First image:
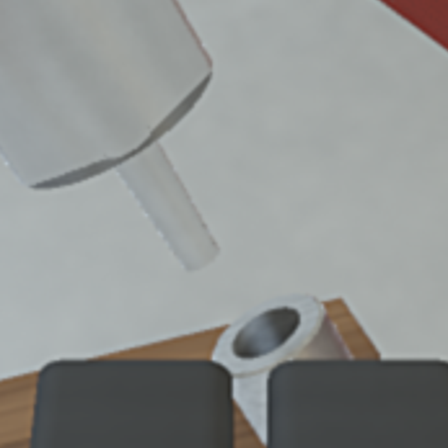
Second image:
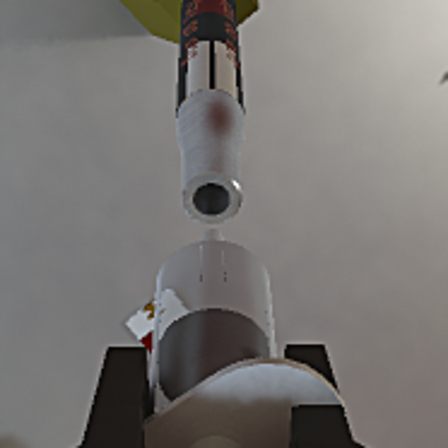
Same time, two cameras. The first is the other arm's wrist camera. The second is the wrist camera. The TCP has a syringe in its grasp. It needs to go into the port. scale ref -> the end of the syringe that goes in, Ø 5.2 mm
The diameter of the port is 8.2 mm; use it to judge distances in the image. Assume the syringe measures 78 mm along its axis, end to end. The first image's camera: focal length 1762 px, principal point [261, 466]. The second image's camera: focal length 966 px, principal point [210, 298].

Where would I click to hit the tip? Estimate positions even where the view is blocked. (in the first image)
[201, 258]
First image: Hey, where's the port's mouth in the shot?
[265, 332]
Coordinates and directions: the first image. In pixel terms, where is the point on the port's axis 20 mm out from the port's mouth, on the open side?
[174, 185]
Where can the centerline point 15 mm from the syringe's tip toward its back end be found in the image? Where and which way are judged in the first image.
[127, 141]
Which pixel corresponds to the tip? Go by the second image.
[212, 236]
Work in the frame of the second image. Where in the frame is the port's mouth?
[211, 199]
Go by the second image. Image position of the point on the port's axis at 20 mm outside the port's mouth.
[212, 250]
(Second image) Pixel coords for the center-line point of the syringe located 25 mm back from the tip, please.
[213, 309]
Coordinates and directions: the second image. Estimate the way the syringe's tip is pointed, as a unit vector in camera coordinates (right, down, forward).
[-0.01, -0.60, 0.80]
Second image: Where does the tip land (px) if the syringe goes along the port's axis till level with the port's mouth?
[211, 206]
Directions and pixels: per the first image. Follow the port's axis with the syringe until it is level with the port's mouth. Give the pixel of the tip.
[255, 344]
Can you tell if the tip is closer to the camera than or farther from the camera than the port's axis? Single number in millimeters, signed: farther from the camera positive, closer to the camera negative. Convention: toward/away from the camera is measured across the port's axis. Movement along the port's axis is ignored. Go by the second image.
2
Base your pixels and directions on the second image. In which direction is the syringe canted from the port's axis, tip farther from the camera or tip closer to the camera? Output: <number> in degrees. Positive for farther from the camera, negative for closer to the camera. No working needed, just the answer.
0
